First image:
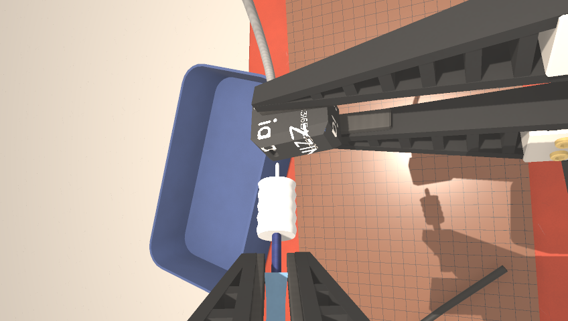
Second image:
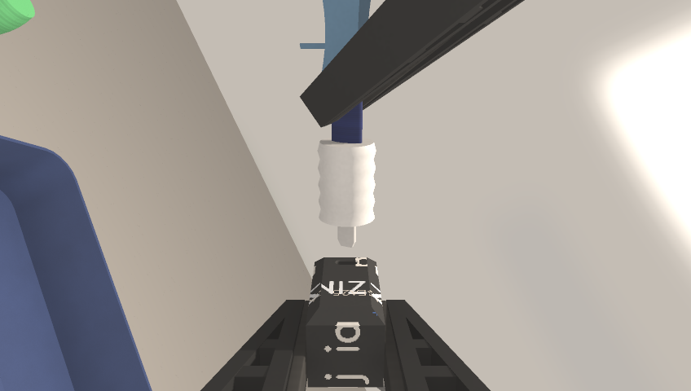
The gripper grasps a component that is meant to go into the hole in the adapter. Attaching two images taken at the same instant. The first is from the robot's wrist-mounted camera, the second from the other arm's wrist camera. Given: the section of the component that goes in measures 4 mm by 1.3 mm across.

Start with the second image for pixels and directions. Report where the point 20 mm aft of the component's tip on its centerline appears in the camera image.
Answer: (346,155)
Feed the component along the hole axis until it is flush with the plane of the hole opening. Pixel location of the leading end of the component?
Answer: (346,264)
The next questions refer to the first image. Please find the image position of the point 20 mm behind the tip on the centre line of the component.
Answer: (276,226)
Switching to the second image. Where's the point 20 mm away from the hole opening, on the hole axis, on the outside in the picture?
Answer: (346,175)
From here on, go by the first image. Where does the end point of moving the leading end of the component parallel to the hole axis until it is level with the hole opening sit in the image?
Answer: (277,152)
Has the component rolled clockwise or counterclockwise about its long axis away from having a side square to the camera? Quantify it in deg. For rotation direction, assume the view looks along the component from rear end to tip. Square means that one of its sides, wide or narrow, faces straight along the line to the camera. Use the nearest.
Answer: Unclear from this view: probably between 29° clockwise and 8° counterclockwise. I'd look again from closer, or from another side.
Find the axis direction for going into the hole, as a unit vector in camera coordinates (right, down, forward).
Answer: [0.00, -0.88, 0.47]
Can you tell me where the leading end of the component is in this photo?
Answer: (277,164)
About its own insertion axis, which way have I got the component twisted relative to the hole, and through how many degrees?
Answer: Clockwise, through 25 degrees.
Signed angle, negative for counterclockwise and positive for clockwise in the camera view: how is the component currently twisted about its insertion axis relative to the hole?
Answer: 25°
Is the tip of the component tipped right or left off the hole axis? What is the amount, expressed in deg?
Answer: 0°
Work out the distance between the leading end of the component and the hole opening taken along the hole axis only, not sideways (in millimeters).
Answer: 4.5
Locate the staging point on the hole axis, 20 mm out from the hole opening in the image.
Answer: (273,212)
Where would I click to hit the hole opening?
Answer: (273,153)
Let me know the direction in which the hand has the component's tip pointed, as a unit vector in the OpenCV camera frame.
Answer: [0.00, -0.88, 0.47]
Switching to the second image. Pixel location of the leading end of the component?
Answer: (346,245)
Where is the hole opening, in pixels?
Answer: (346,262)
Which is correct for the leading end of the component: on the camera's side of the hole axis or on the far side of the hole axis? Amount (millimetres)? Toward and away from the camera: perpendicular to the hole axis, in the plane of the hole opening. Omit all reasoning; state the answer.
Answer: 1.3 mm to the camera's side
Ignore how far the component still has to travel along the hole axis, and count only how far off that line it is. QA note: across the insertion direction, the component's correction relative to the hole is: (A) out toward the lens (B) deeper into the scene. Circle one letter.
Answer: B
